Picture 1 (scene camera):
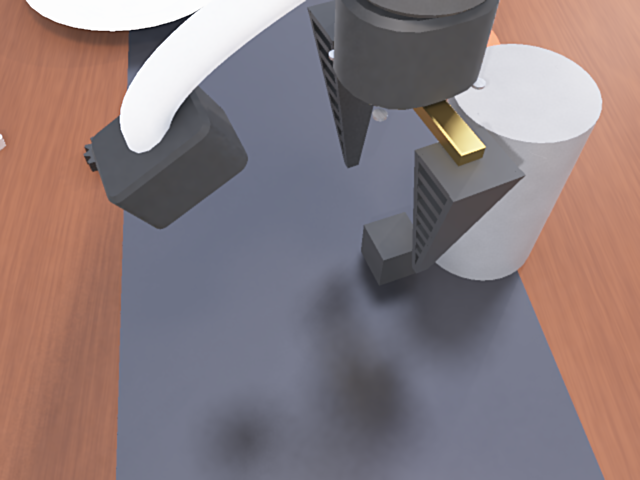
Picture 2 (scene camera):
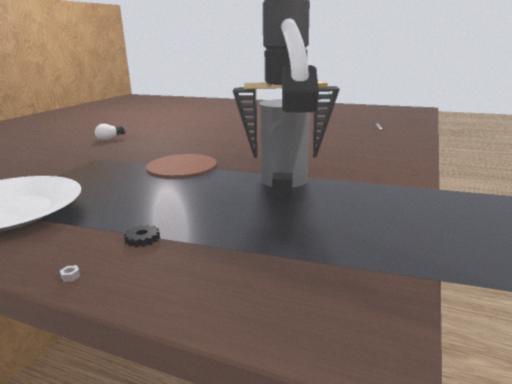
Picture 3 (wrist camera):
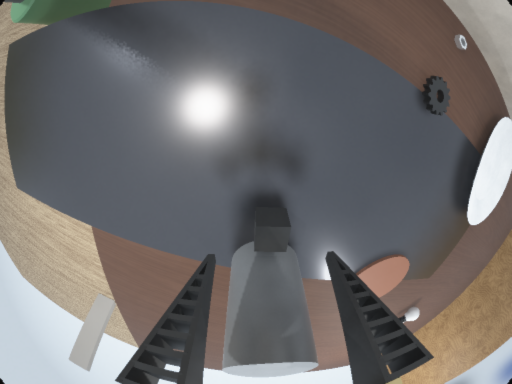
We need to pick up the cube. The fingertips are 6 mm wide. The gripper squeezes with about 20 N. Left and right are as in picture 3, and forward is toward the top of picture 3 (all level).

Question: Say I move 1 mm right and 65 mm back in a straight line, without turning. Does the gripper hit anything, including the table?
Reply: Yes
